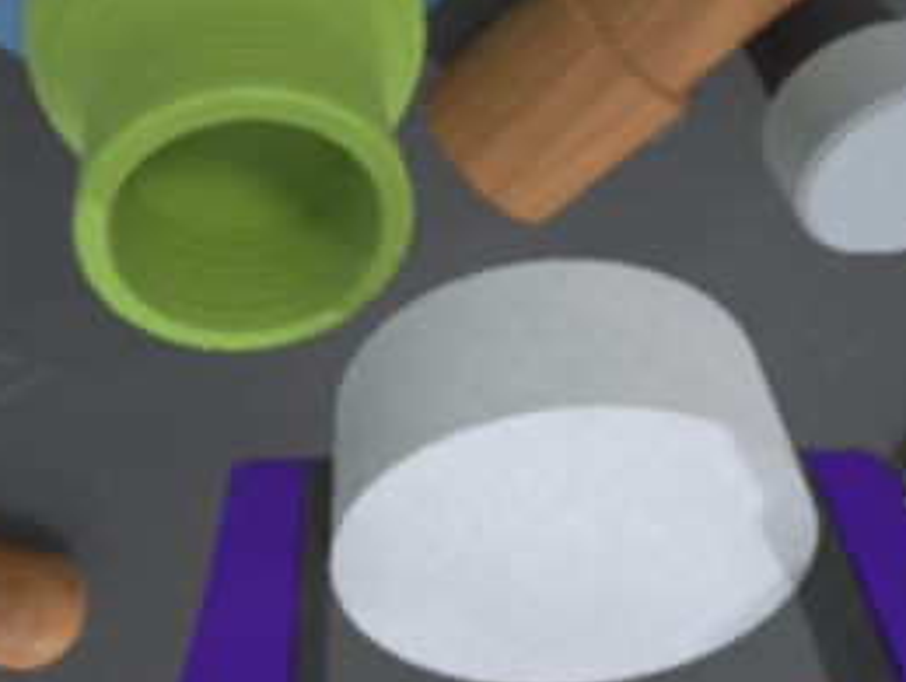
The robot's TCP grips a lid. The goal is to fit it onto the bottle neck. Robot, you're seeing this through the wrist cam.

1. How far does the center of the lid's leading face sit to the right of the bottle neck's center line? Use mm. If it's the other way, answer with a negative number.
21.3
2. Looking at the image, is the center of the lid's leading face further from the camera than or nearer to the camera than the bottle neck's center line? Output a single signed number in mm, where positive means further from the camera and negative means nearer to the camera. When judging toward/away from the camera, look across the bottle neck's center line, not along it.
13.4
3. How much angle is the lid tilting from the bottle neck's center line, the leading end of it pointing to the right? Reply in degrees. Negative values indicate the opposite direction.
9
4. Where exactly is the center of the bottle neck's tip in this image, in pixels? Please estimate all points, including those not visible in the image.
(248, 234)
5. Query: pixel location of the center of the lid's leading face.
(545, 413)
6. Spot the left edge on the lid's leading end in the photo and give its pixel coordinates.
(340, 439)
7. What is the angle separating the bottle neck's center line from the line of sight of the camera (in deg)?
40°
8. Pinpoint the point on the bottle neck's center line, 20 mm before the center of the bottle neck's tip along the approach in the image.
(264, 409)
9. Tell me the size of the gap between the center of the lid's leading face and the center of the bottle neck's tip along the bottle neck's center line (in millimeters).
16.1 mm
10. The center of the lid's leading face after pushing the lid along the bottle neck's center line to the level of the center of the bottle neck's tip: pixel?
(498, 284)
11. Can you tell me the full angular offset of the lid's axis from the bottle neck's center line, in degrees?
9°
